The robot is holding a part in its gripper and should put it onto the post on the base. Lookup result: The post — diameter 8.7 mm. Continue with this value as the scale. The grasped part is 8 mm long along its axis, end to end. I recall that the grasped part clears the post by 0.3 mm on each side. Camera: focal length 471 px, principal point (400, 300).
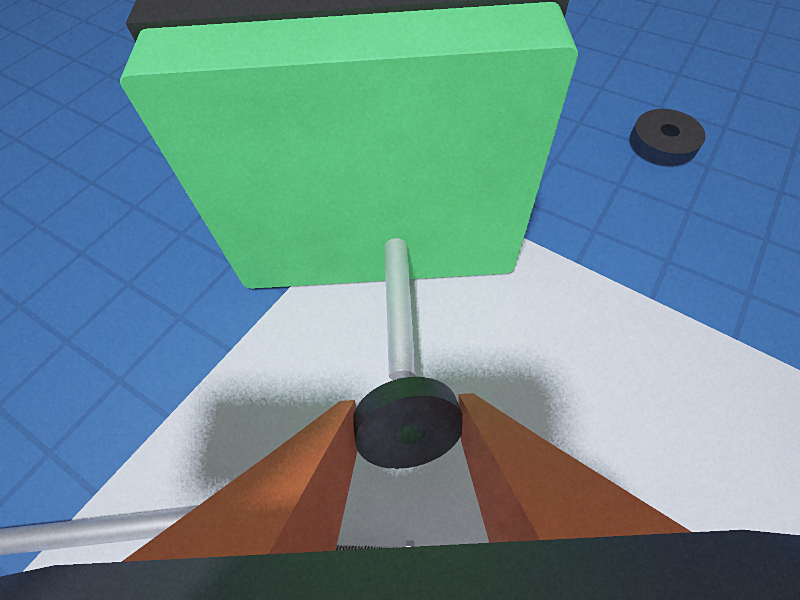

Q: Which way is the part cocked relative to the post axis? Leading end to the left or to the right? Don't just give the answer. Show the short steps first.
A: Leading end at (405, 414)
10 mm back along its center line: (412, 440)
If it were straight, that would be at (407, 447)
The difference has a component of 5.1 px to the right
At about 3.35 px/mm, that's 5.1 / 3.35 = 1.5 mm
Its rear end leans asin(1.5 / 10) = 9° that way, so its leading end points to the left
So: Left
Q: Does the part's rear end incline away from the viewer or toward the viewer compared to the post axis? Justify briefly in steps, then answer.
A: If it were straight, the part would be seen about 73° from end-on
It's seen about 51° from end-on
Its rear end leans 73 - 51 = 22° toward the viewer, so its leading end points away from the viewer
So: Toward
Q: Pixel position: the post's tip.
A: (402, 380)
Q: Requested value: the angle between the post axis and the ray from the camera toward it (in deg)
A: 69°
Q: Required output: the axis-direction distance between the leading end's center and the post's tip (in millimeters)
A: 11.1 mm
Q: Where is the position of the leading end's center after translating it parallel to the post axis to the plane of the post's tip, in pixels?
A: (403, 380)
